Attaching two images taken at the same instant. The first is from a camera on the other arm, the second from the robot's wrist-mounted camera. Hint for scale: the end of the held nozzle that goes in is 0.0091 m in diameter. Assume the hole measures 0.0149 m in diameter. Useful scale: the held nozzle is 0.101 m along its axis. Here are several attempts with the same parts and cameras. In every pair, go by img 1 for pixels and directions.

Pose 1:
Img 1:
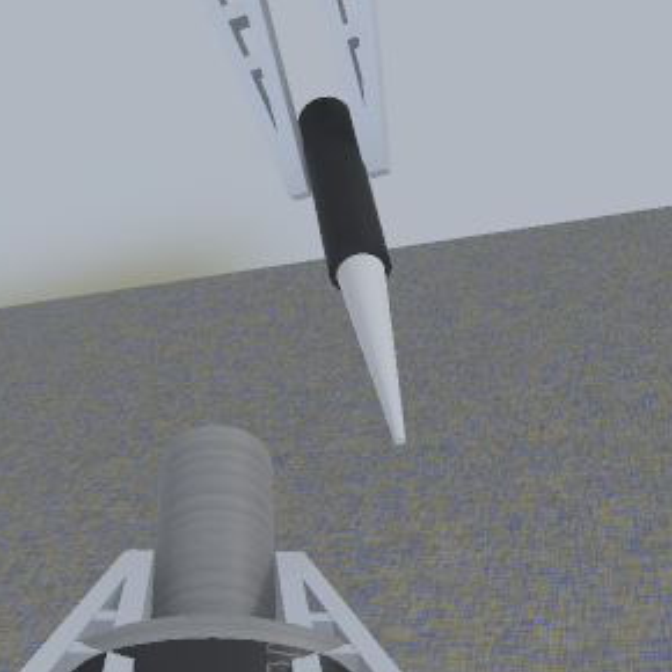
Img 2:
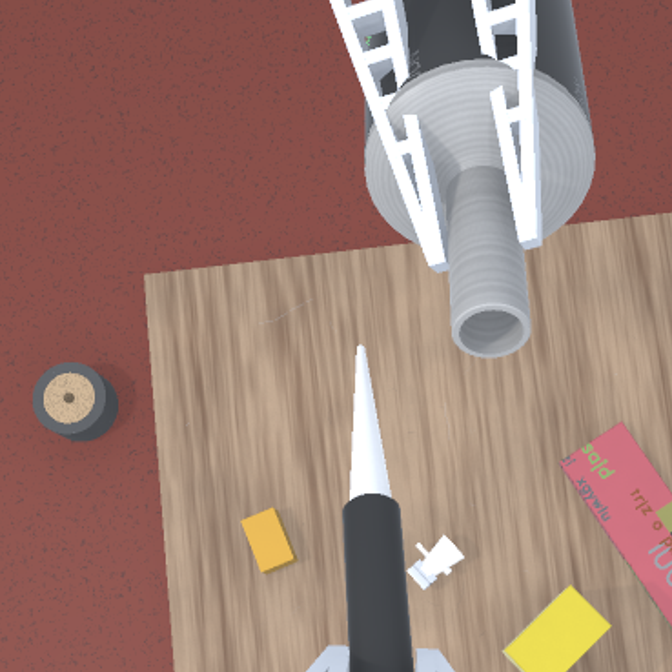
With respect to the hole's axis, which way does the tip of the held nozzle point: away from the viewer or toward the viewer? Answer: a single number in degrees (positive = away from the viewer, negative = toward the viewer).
1

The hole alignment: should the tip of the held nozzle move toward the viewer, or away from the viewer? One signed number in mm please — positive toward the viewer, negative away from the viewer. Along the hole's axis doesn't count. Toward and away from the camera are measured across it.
-2.6
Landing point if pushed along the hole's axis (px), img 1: [400, 442]
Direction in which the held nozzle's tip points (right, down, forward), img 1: [0.09, 0.68, -0.72]

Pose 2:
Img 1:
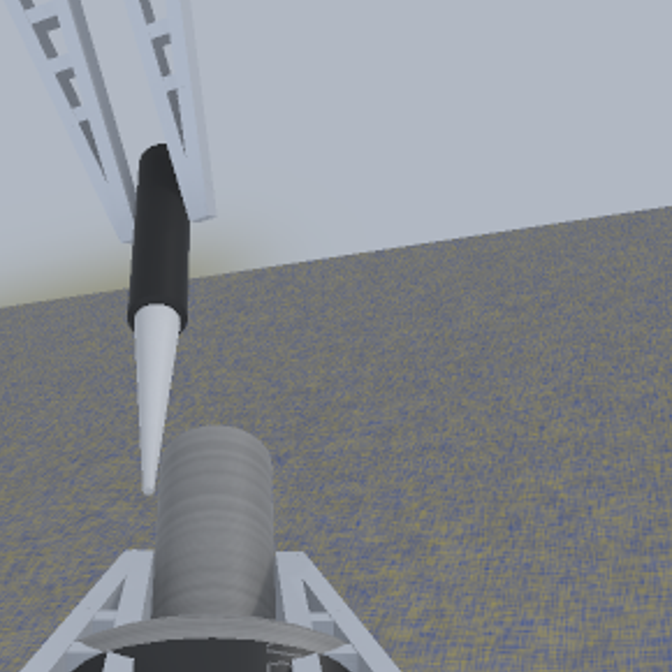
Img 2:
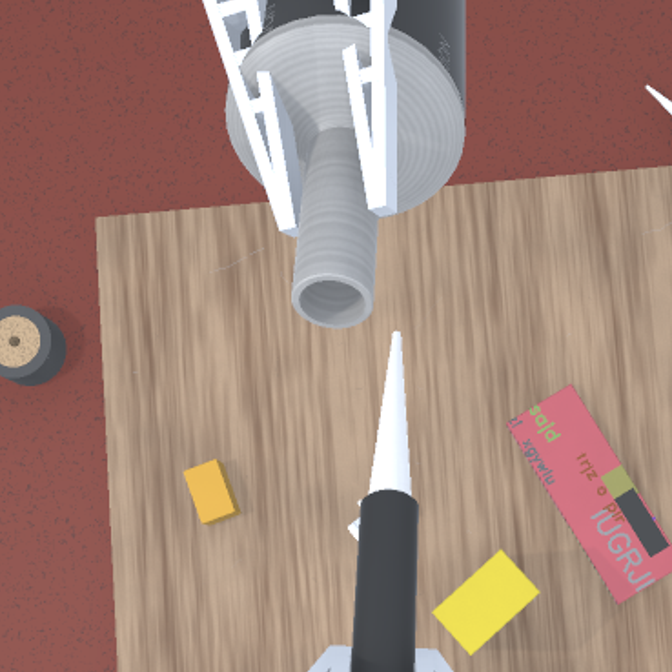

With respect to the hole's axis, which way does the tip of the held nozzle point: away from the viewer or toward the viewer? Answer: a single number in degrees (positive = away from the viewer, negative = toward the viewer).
2

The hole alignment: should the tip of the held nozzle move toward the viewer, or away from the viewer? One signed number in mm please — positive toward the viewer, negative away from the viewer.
10.8
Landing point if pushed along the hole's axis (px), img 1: [147, 505]
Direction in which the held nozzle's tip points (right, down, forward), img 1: [0.03, 0.69, -0.72]

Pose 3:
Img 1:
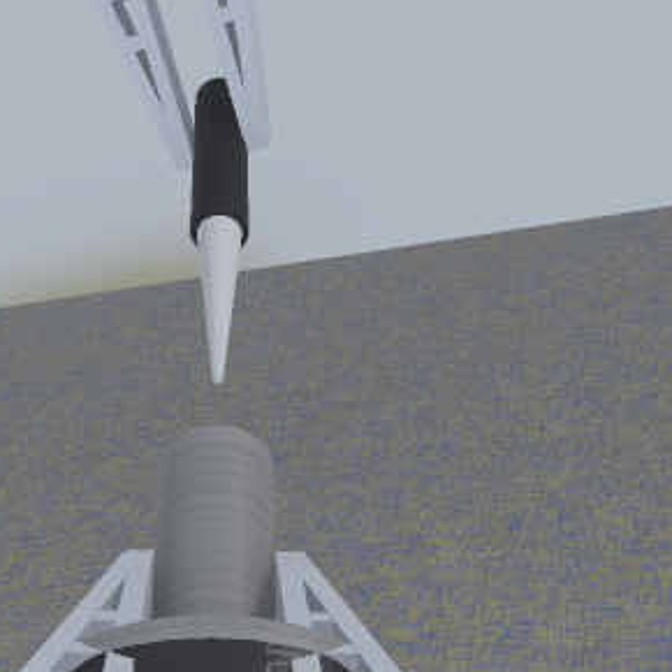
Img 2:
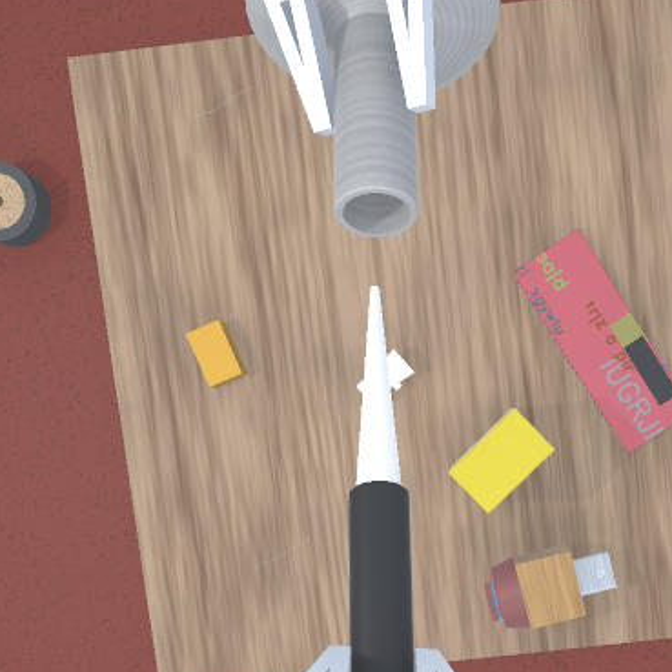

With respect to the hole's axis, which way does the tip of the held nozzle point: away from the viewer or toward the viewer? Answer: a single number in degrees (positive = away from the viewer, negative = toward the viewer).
-1

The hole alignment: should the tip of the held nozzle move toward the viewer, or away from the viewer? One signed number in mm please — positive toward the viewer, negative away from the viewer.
-1.6
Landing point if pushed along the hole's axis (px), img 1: [216, 457]
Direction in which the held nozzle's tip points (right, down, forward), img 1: [0.03, 0.66, -0.75]

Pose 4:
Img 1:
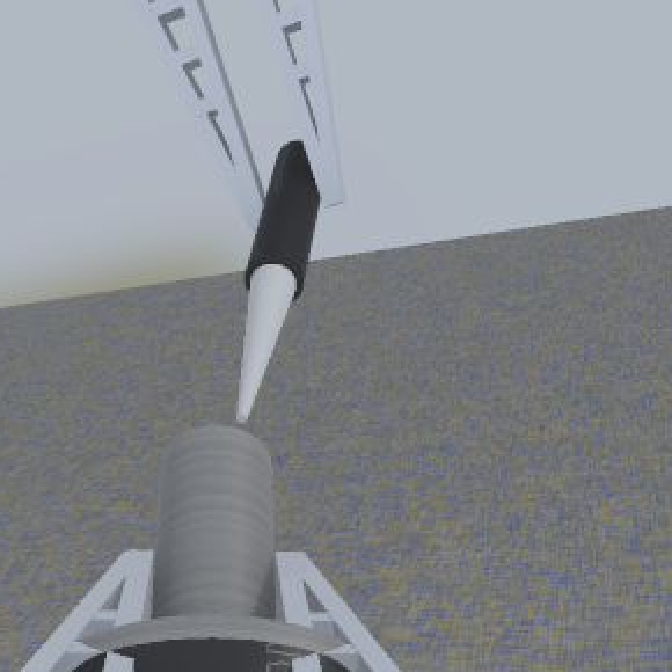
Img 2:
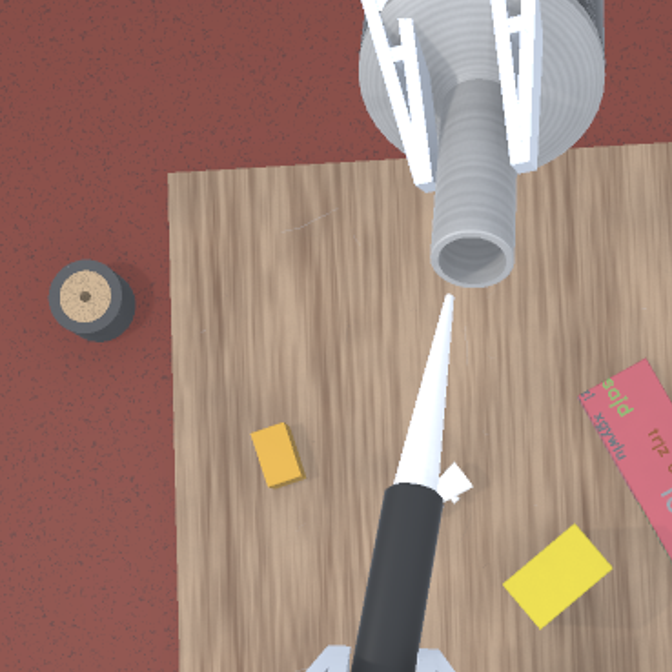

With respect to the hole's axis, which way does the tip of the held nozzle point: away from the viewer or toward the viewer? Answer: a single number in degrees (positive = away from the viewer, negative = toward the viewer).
-6

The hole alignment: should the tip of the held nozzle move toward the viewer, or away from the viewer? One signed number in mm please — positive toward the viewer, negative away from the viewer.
-1.2
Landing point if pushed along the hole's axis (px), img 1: [241, 459]
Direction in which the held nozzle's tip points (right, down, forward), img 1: [-0.12, 0.58, -0.80]

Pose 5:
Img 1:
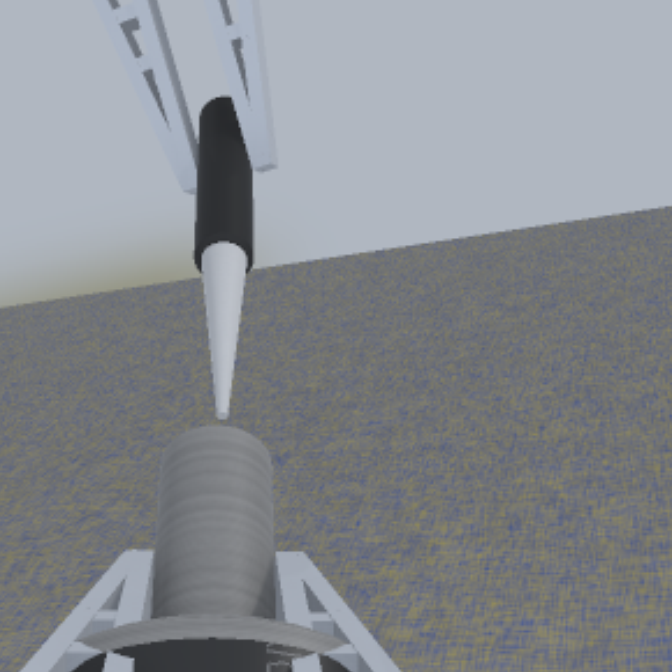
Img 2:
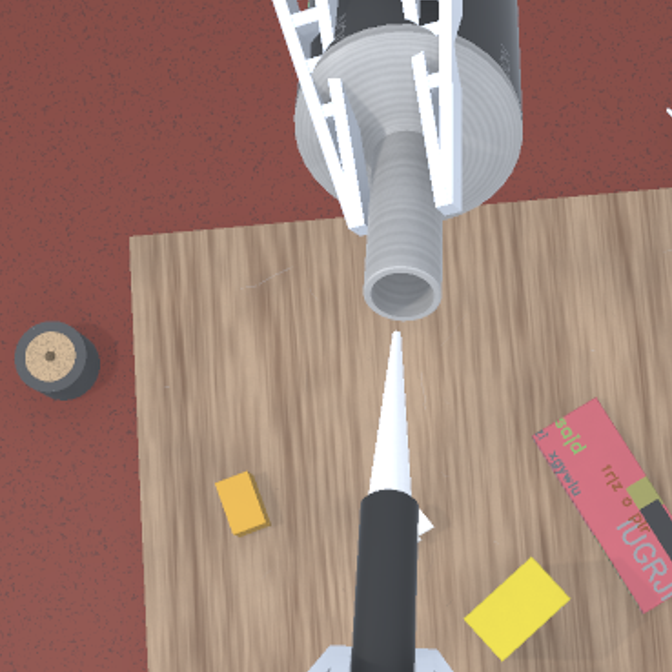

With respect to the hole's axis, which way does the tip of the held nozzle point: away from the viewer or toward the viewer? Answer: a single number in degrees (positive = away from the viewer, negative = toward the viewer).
0

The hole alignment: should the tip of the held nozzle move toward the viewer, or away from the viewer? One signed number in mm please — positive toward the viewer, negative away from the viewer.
-0.2
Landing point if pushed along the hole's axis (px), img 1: [221, 463]
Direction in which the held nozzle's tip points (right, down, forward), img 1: [0.02, 0.67, -0.74]

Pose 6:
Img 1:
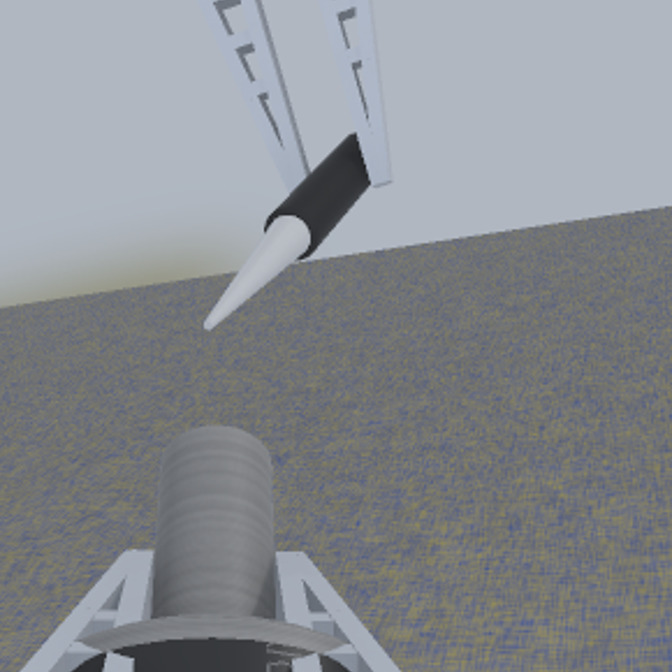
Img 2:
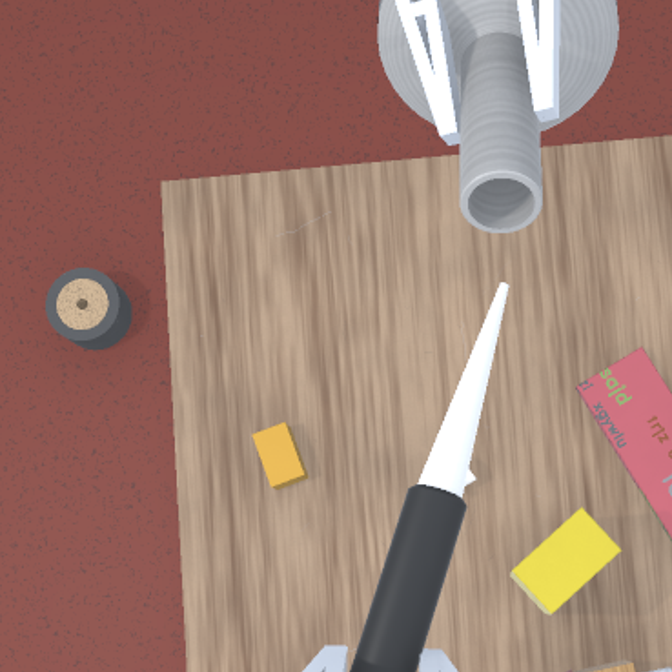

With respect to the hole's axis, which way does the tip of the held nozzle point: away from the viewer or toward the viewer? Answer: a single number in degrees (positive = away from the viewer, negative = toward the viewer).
-12

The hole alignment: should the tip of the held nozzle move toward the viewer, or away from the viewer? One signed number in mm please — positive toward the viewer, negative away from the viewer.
-6.0
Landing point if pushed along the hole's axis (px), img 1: [205, 437]
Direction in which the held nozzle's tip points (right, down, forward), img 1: [-0.33, 0.46, -0.82]
